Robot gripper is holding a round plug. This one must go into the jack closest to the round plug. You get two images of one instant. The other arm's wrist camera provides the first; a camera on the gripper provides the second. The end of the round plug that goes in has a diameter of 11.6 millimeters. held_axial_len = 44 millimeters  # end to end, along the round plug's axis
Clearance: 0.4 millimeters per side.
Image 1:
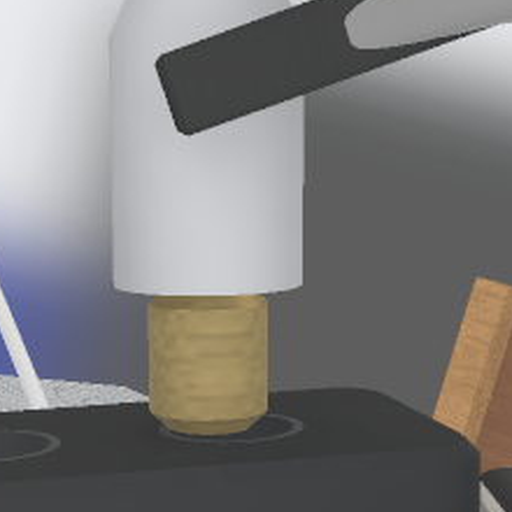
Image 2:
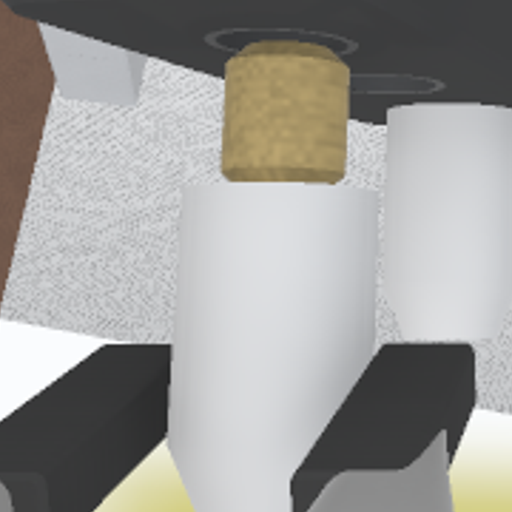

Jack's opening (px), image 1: [230, 427]
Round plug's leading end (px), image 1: [208, 426]
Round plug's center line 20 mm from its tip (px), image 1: [207, 221]
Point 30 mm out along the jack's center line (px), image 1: [223, 116]
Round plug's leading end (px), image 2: [289, 50]
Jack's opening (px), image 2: [282, 43]
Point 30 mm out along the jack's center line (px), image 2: [269, 359]
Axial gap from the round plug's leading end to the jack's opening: 0 mm
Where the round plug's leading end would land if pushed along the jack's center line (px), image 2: [289, 47]
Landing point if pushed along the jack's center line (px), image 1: [208, 428]
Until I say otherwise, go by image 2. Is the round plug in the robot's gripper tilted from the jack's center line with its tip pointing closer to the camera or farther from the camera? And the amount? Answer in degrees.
1 deg farther
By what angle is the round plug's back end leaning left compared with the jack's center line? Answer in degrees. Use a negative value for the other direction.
0
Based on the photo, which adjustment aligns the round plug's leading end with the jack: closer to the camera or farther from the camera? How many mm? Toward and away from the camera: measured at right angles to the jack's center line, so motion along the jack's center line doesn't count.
2 mm closer
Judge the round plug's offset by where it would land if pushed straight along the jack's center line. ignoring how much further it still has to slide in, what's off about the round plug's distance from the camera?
it's too far
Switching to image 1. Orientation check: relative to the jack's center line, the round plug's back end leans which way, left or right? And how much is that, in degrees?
1 deg right
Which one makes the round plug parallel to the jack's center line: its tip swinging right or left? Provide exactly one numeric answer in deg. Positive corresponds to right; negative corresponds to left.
1
